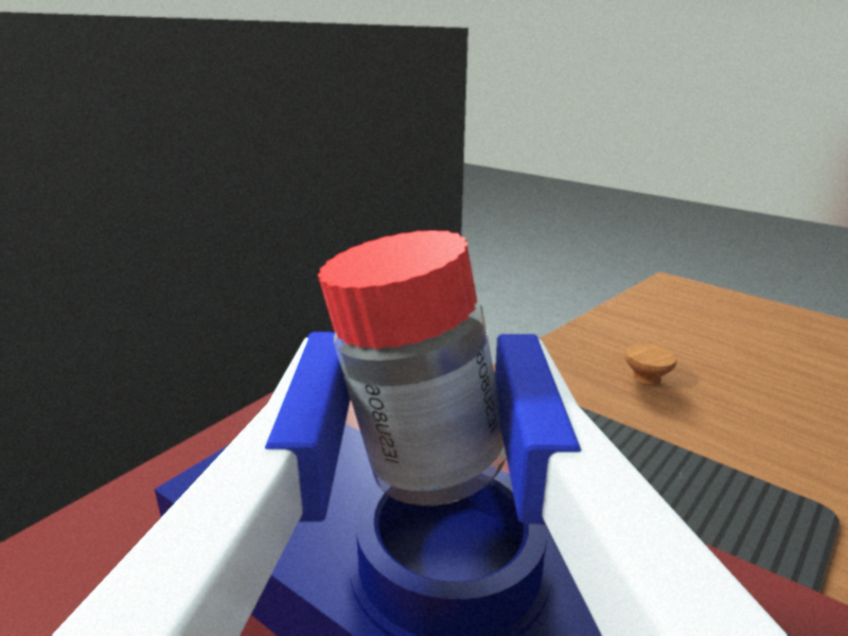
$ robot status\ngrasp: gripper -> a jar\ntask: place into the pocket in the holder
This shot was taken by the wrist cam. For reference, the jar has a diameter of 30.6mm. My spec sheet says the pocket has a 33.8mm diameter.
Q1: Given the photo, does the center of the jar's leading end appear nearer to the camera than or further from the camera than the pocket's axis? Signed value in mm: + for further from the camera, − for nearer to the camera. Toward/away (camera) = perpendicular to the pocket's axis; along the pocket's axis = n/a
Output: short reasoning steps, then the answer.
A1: Lower end at [441, 462], pocket at [450, 517]
Gap along the axis ≈ 14.8 mm
Pushed straight in, it lands at [439, 513]
Its miss has a component of 4.3 px further from the camera
Scale that way ≈ 3.1 px/mm
Offset = 4.3 / 3.1 = 1.4 mm
Final answer: 1.4
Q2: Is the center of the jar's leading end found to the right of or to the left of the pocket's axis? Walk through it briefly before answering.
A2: Lower end at [441, 462], pocket at [450, 517]
Gap along the axis ≈ 14.8 mm
Pushed straight in, it lands at [439, 513]
Its miss has a component of 11.1 px to the left
Scale that way ≈ 4.27 px/mm
Offset = 11.1 / 4.27 = 2.6 mm
Final answer: left
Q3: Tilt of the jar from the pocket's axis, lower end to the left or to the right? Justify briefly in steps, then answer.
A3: Lower end at [441, 462]
30 mm back along its center line: [413, 346]
If it were straight, that would be at [443, 344]
The difference has a component of 29.9 px to the left
At about 4.88 px/mm, that's 29.9 / 4.88 = 6.1 mm
Its back end leans asin(6.1 / 30) = 12° that way, so its lower end points to the right
Final answer: right
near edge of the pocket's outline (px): [449, 577]
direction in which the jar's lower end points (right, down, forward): [0.20, 0.90, 0.40]
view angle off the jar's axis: 52 degrees
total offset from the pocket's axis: 2.9 mm
